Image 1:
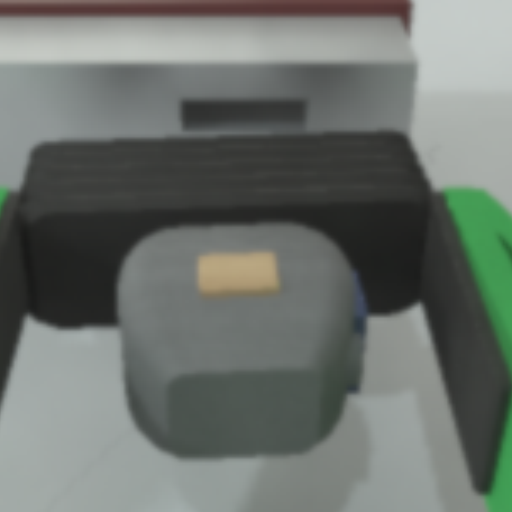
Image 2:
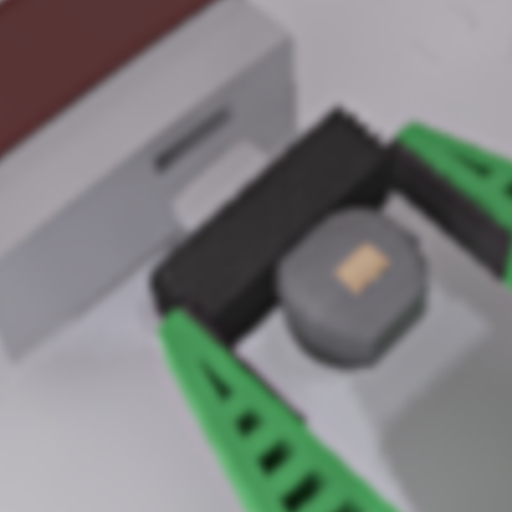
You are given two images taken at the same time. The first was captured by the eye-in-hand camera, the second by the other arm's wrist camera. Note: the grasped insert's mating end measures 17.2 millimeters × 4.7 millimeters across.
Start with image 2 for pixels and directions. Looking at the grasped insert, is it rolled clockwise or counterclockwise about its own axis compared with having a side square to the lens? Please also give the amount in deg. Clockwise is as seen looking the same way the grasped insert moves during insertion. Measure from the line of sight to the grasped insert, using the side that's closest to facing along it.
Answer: clockwise, 23 deg
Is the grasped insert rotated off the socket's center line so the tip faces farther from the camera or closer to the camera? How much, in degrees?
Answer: closer, 1 deg
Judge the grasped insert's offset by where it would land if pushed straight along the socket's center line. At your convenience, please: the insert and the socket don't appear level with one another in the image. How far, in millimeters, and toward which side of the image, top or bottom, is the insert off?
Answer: Toward the bottom, 3.6 mm
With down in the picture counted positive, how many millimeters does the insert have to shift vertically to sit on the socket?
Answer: -3.6 mm
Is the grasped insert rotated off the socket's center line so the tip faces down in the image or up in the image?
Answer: down
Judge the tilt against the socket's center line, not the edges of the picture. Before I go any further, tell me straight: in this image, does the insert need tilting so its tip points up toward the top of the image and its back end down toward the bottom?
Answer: Yes
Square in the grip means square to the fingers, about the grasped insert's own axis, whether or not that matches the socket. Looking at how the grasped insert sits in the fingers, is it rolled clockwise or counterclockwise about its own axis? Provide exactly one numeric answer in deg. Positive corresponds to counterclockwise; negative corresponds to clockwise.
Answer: 0
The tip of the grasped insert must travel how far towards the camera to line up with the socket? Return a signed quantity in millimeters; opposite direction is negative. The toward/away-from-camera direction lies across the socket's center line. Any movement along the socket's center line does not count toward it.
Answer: -0.4
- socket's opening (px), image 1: (244, 115)
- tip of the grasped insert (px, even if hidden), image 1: (218, 150)
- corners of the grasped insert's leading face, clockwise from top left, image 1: (155, 138), (280, 134), (279, 163), (157, 167)
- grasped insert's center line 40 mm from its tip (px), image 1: (241, 393)
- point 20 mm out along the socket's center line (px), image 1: (247, 203)
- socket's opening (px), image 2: (195, 137)
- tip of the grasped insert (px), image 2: (208, 177)
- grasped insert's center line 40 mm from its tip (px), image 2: (387, 318)
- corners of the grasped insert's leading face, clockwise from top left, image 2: (172, 201), (241, 140), (243, 156), (175, 215)
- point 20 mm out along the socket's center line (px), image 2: (274, 206)
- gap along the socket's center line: 7.4 mm
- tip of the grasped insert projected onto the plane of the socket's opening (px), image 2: (180, 153)
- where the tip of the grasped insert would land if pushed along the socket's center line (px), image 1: (219, 121)
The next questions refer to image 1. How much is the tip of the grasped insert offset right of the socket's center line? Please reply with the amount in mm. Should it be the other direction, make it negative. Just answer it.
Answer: -3.6
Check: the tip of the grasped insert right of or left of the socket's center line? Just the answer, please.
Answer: left
